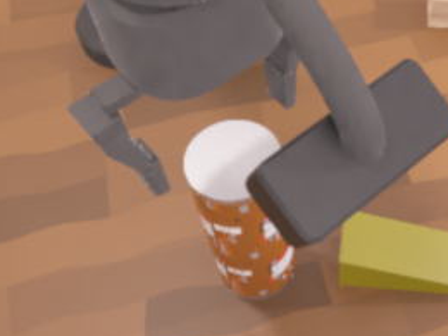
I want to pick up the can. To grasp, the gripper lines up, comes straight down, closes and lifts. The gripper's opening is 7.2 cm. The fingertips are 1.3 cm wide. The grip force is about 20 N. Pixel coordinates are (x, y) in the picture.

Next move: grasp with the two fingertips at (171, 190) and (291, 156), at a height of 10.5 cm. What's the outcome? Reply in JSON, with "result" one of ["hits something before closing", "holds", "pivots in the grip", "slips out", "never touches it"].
{"result": "holds"}
